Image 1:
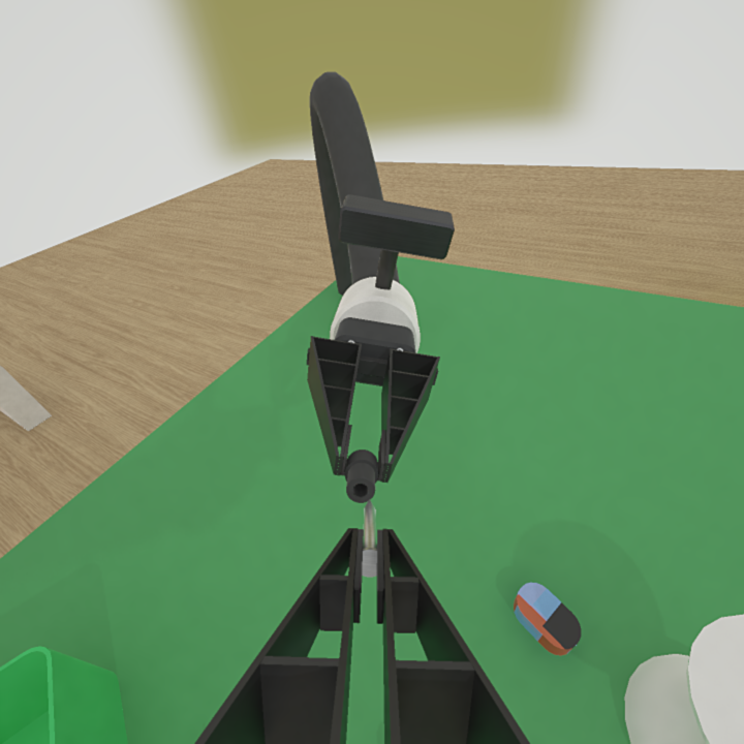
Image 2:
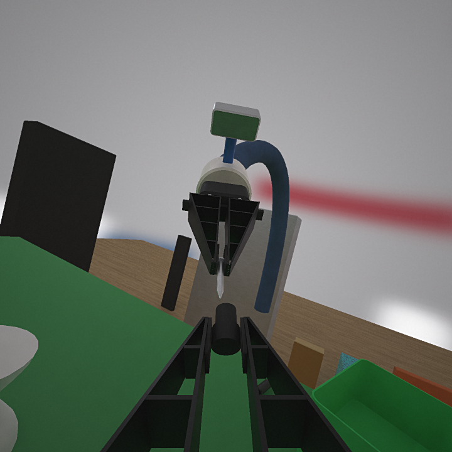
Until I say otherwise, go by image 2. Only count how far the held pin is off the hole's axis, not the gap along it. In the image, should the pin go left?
No
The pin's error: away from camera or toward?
Toward the camera.
